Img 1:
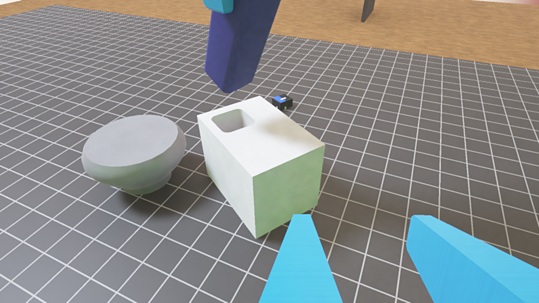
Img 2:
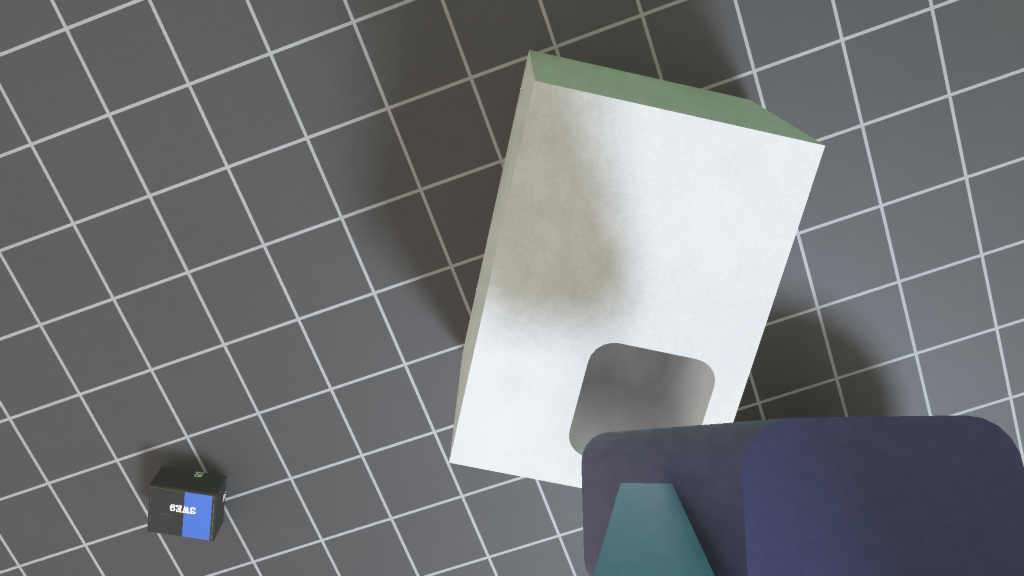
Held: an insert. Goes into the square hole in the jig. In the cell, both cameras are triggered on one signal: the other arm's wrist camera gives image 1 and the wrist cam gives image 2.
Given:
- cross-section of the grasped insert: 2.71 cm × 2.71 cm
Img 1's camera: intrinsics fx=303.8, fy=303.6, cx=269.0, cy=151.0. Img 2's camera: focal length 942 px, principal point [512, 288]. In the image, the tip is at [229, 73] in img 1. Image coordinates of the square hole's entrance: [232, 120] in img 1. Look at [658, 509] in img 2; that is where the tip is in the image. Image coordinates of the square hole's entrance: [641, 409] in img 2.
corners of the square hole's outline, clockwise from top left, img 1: [208, 117], [239, 107], [257, 122], [224, 134]
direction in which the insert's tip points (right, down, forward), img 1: [-0.27, 0.43, 0.86]
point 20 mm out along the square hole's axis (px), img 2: [654, 456]
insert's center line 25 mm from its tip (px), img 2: [700, 519]
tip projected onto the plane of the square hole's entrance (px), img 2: [633, 414]
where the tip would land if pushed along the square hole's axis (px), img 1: [233, 118]
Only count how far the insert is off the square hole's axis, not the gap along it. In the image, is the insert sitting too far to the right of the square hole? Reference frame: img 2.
No
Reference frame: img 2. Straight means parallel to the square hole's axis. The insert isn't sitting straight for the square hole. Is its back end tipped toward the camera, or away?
Toward
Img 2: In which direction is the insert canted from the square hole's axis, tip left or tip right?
left
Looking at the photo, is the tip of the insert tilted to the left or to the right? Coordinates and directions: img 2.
To the left.
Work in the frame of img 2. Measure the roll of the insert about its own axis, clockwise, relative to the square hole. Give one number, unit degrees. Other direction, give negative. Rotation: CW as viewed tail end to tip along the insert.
-12
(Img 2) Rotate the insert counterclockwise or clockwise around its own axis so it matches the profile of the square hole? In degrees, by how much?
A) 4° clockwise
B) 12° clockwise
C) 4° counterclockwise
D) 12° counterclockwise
B
